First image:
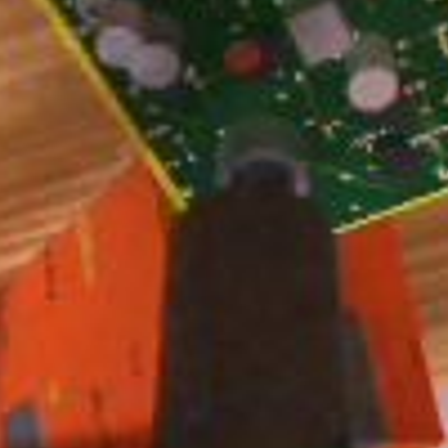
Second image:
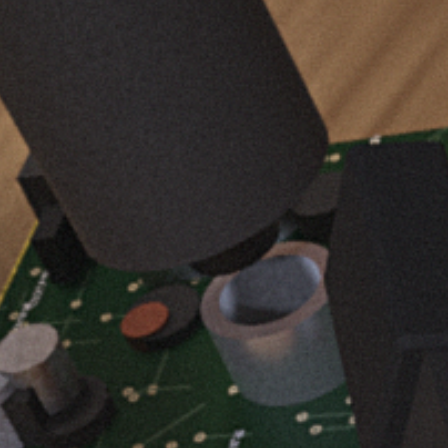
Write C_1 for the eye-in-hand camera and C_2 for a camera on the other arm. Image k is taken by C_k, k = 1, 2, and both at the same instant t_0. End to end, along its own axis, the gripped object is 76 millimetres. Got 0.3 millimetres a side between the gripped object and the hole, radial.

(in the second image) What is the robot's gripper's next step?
Tilt the gripped object's rear end 2° right and 3° toward the camera, pivoting on its tip. Move the gripped object 1 mm right and 2 mm away from the camera. Then guide it straight in.
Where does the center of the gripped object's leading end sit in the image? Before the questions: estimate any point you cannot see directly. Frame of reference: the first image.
(250, 222)
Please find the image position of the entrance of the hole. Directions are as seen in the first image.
(262, 186)
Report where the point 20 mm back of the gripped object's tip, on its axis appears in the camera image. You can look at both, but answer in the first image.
(250, 324)
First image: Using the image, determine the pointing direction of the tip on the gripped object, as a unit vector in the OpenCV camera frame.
[0.01, -0.73, 0.69]
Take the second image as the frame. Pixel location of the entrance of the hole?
(269, 289)
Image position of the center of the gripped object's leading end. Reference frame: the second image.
(235, 245)
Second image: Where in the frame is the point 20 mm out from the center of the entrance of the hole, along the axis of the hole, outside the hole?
(181, 102)
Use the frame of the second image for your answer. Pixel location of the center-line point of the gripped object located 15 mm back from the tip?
(158, 101)
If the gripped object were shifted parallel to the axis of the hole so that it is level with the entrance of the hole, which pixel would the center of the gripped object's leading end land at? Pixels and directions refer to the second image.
(263, 304)
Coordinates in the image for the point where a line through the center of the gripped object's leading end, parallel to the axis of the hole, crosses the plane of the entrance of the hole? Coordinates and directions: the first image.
(250, 190)
